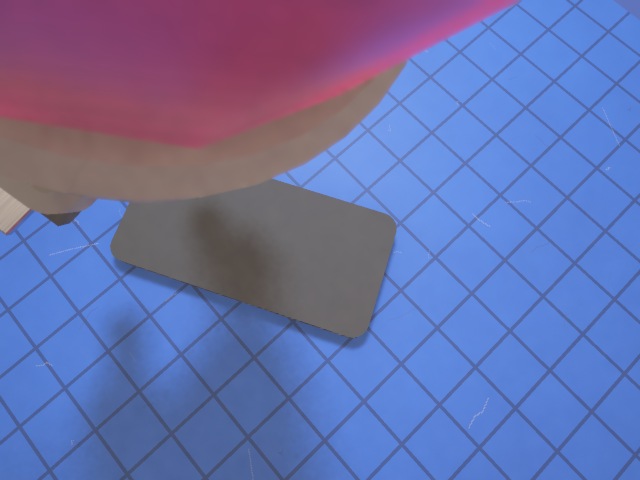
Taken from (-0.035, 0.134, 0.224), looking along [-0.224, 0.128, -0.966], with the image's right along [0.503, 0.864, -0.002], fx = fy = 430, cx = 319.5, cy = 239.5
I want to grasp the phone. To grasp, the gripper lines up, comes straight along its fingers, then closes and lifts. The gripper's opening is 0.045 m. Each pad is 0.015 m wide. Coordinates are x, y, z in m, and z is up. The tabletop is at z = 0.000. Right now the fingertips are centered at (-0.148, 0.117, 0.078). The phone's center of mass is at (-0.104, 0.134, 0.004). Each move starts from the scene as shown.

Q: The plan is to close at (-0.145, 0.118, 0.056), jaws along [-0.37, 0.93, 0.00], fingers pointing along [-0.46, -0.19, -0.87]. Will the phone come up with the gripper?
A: No.

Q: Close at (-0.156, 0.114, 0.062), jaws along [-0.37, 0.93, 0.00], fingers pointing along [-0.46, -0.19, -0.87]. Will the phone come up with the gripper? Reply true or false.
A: false
